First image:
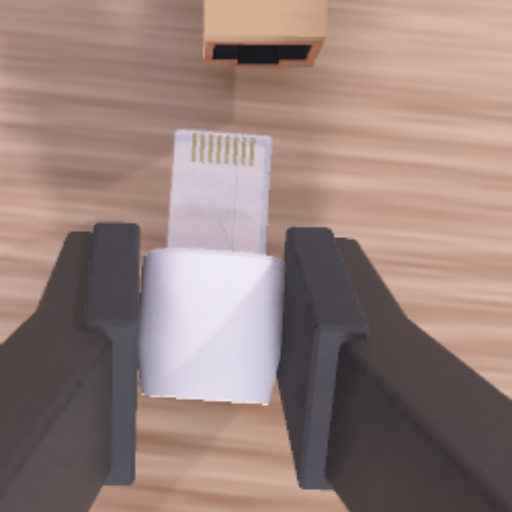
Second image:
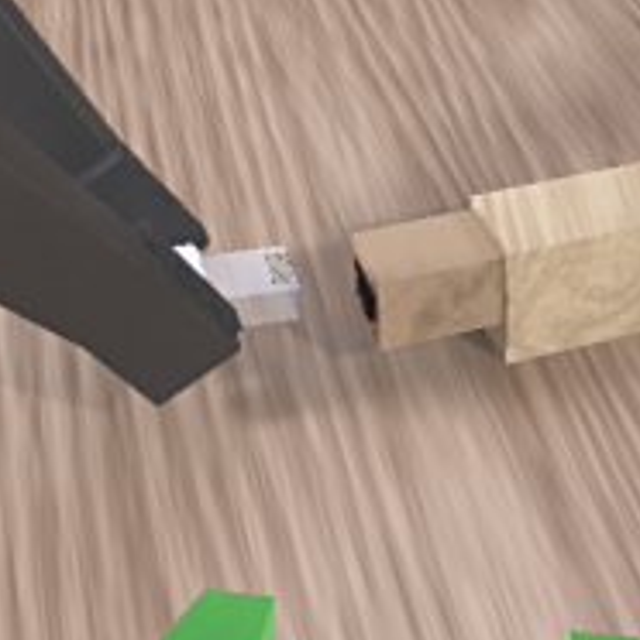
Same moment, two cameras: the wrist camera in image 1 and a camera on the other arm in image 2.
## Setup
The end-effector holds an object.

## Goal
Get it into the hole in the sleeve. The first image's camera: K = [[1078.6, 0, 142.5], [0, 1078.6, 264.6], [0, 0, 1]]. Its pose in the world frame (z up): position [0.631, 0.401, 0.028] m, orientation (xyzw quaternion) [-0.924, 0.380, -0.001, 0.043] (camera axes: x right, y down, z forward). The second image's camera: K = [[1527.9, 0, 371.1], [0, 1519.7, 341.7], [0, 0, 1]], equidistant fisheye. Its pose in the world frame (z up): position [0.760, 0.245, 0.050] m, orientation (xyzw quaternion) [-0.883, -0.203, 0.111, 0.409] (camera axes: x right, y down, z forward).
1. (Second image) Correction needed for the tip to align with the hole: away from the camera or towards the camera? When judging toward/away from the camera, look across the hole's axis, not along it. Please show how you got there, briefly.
The second image: tip at [292, 281], hole at [366, 292]
The first image: tip at [221, 138], hole at [260, 52]
Let g be the gap along the axis, d the offset away from the second image's camera, and s the offset downward in the second image
s ≈ -4.3 mm
In the second image it looks 11.6 mm out along the axis: 0.98 g + 0.22 d = 11.6
In the first image it looks -4.7 mm across the axis (right is positive): -0.83 d + 0.56 s = -4.7
Solving: g = 11.2 mm, d = 2.8 mm
=> towards

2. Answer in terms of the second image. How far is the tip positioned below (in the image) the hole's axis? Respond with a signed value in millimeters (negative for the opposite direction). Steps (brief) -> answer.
Tip at [292, 281], hole at [366, 292]
Gap along the axis ≈ 11.3 mm
Pushed straight in, it lands at [357, 267]
Its miss has a component of 25.5 px up in the image
Scale that way ≈ 5.98 px/mm
Offset = 25.5 / 5.98 = 4.3 mm
=> -4.3

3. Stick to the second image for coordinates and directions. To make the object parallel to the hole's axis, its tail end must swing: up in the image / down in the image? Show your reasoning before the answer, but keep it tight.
Tip at [292, 281]
10 mm back along its center line: [232, 290]
If it were straight, that would be at [233, 294]
The difference has a component of 4.4 px up in the image
At about 6.04 px/mm, that's 4.4 / 6.04 = 0.7 mm
Its tail end leans asin(0.7 / 10) = 4° that way, so its tip points down in the image
=> down
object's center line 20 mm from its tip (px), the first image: [211, 298]
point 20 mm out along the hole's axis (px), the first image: [259, 210]
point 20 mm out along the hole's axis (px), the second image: [249, 317]
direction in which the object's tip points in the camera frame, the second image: [0.97, -0.14, 0.21]
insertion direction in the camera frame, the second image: [0.95, -0.22, 0.21]
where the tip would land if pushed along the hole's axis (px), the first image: [223, 48]

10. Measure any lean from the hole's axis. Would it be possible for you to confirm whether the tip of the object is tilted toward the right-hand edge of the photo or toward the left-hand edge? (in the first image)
It is tilted toward the right-hand edge.

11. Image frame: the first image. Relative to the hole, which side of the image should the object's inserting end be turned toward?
Left

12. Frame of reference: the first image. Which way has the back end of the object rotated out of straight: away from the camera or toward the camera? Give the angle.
Toward the camera, 3°

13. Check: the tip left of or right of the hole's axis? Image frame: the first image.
left

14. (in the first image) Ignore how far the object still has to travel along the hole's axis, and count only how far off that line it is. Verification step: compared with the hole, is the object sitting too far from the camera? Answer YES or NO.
NO

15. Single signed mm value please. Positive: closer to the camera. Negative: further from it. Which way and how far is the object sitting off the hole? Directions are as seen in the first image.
1.9
